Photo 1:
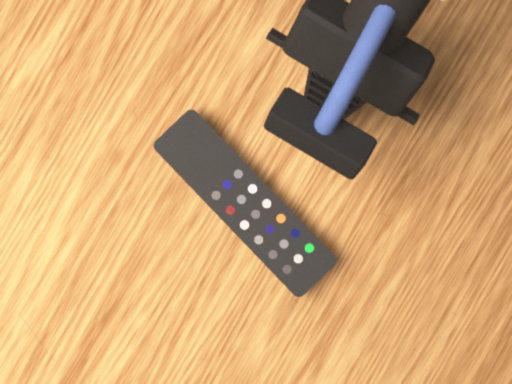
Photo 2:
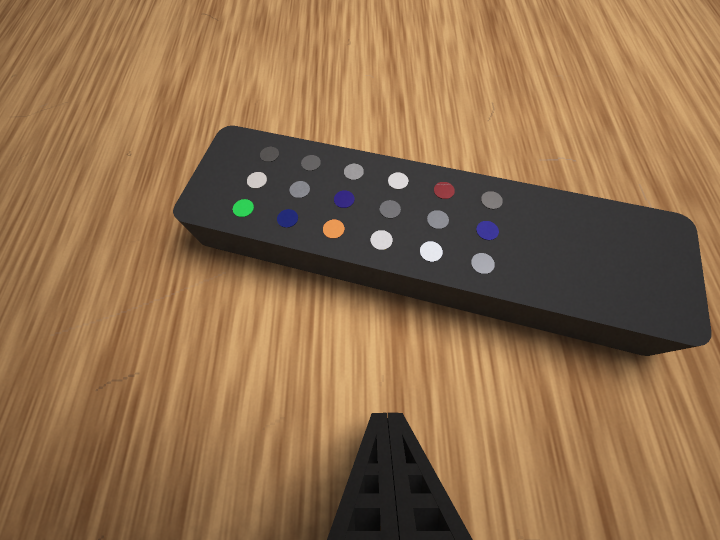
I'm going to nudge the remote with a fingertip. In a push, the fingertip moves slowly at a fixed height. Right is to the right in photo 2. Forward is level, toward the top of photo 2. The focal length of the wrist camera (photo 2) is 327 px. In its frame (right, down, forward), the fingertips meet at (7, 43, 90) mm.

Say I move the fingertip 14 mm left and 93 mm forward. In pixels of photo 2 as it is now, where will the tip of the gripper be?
(343, 160)

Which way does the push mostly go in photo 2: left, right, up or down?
up

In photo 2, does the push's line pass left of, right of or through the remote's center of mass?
Left of it

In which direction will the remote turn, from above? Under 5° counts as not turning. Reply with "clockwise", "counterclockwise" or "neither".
clockwise
